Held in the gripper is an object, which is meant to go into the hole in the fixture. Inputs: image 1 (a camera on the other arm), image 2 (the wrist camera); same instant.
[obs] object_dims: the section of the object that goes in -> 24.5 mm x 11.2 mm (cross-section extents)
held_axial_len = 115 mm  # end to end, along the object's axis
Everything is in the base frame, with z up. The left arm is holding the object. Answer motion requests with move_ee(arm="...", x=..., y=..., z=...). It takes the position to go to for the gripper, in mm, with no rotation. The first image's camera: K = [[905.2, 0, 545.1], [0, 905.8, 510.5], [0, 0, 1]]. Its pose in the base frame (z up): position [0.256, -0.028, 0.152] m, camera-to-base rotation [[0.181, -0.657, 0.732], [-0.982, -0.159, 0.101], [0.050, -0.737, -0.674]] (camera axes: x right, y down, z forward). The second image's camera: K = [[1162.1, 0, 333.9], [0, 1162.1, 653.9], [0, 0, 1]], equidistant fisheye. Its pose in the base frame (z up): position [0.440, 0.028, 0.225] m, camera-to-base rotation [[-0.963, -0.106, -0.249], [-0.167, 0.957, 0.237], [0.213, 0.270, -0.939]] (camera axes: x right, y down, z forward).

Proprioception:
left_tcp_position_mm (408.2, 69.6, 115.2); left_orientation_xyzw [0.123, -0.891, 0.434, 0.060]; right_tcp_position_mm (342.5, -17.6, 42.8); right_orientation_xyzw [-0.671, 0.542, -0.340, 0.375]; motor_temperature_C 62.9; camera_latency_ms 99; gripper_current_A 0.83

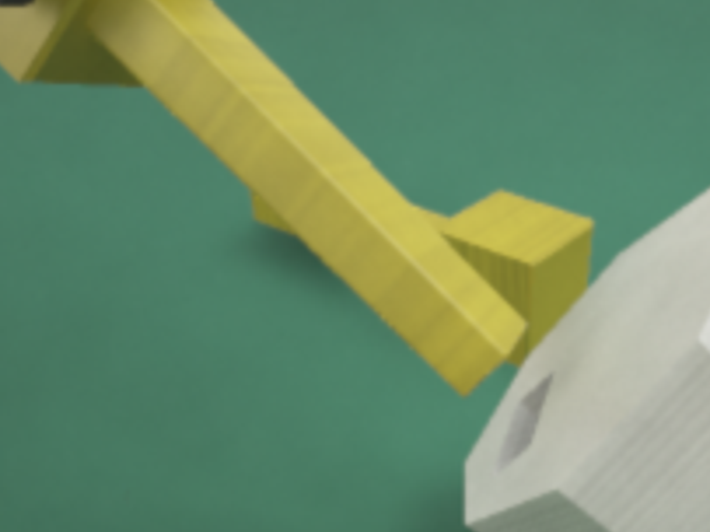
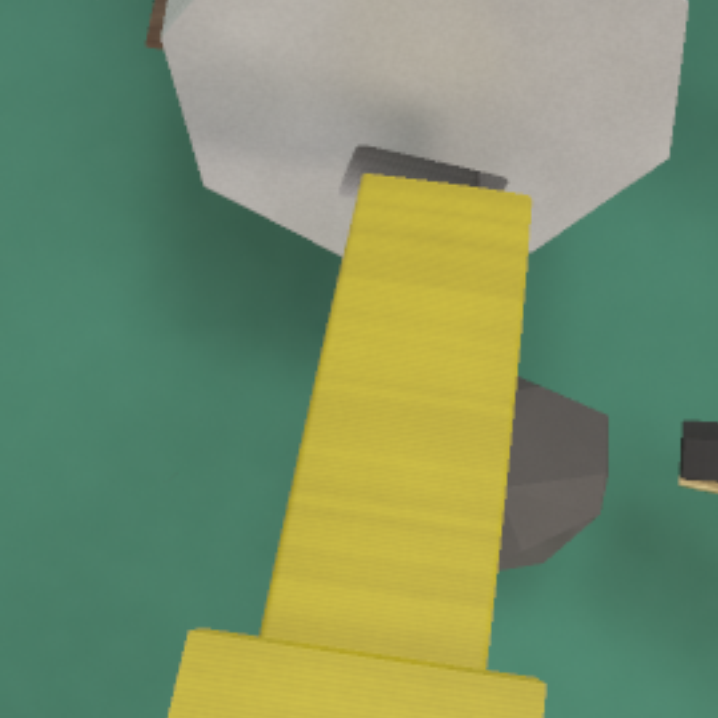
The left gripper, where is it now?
(408.2, 69.6, 115.2)

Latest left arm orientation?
[0.123, -0.891, 0.434, 0.060]
